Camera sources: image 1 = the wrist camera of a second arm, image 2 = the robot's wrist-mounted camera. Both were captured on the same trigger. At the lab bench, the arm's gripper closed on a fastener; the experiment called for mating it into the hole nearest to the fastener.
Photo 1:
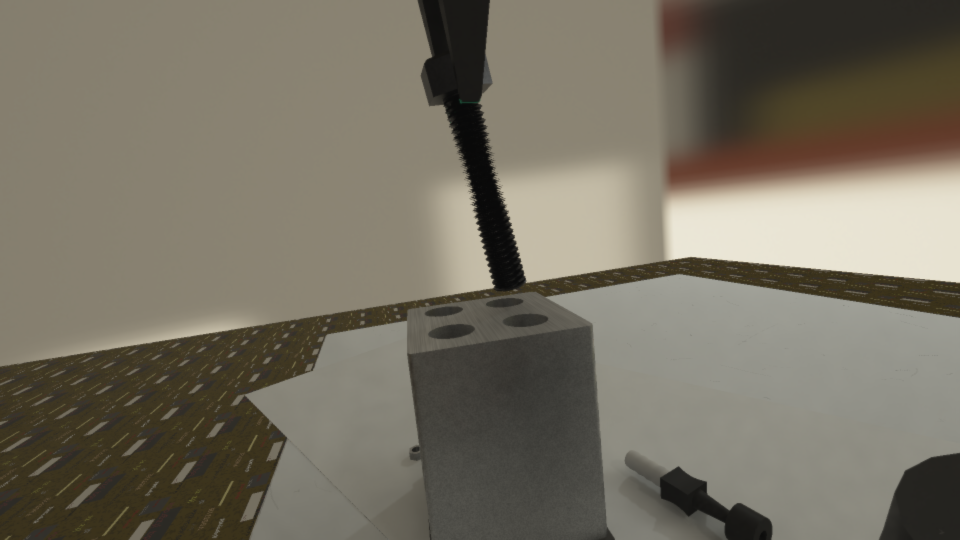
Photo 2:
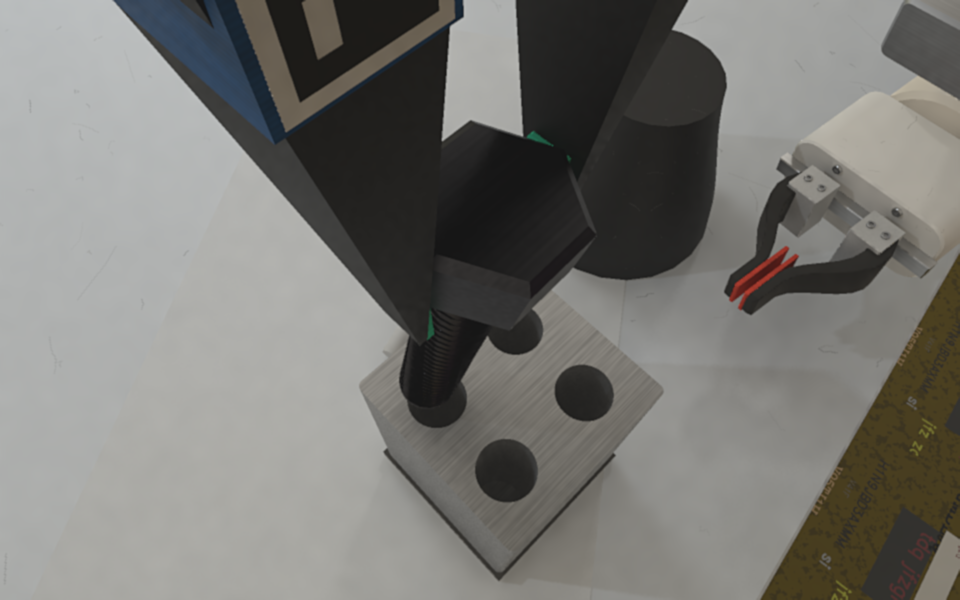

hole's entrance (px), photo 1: (504, 302)
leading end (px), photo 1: (510, 285)
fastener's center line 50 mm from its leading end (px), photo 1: (487, 200)
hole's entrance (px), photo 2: (437, 398)
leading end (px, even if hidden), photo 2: (426, 382)
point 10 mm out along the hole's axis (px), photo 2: (435, 389)
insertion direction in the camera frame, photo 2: [-0.02, 0.45, 0.89]
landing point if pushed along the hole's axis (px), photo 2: (428, 390)
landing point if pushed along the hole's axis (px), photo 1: (511, 301)
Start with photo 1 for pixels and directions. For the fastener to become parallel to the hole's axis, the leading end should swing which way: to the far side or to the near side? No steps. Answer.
near side
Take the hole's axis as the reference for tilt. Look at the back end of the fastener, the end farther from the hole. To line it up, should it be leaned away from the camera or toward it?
Away
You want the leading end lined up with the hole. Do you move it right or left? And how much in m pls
left, 0.0042 m
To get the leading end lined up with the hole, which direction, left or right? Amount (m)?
left, 0.0042 m
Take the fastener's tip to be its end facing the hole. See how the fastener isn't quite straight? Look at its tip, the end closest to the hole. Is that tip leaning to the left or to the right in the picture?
Right
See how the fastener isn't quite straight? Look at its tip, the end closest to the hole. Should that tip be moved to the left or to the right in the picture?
Left
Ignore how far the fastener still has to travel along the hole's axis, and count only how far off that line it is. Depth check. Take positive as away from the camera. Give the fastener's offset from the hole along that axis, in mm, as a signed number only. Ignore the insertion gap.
+1.2
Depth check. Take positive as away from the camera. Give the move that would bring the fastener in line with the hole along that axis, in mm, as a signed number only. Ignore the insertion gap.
-1.2
